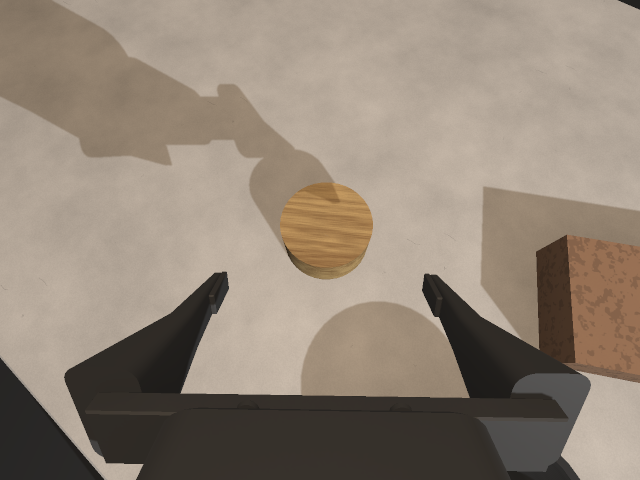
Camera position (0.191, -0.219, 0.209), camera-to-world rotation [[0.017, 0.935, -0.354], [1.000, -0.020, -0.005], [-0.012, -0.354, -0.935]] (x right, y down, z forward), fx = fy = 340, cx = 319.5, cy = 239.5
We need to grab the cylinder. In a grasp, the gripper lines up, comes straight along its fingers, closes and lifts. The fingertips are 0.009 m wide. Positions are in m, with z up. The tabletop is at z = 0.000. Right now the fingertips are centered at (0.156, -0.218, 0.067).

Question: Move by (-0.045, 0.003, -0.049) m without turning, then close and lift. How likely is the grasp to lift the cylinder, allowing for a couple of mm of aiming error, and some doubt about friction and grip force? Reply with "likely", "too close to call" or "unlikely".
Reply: likely

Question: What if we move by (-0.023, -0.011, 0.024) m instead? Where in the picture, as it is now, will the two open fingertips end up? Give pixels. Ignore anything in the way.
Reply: (187, 206) and (402, 207)

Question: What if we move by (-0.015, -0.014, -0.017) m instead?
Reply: (211, 258) and (381, 259)
